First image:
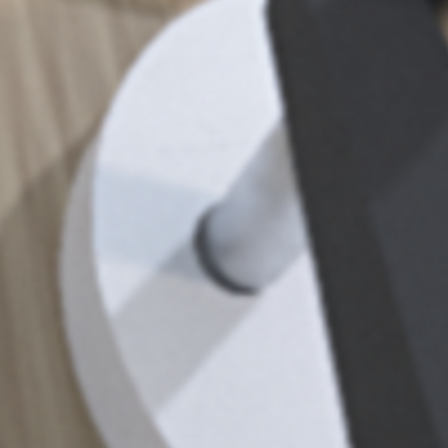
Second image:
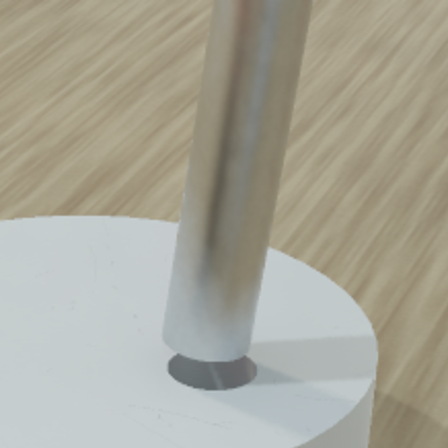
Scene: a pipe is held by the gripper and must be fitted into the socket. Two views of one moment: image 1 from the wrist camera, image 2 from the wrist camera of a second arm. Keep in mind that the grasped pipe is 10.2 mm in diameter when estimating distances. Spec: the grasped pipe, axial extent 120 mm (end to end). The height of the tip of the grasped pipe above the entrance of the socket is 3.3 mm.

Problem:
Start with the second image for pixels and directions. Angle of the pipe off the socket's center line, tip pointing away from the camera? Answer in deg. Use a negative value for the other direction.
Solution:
-1
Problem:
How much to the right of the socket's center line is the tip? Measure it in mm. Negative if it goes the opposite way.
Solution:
-0.9
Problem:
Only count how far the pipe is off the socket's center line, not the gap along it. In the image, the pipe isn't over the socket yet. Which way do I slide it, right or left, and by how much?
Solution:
Right, 0.9 mm
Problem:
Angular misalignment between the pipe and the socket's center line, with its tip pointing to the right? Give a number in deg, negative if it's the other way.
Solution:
-6
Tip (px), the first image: [249, 240]
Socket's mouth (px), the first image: [234, 248]
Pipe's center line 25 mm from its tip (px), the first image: [293, 187]
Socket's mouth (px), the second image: [212, 368]
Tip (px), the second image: [205, 340]
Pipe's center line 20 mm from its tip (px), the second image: [233, 176]
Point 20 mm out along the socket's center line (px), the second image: [222, 206]
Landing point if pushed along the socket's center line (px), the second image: [204, 366]
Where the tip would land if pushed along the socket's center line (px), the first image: [242, 247]
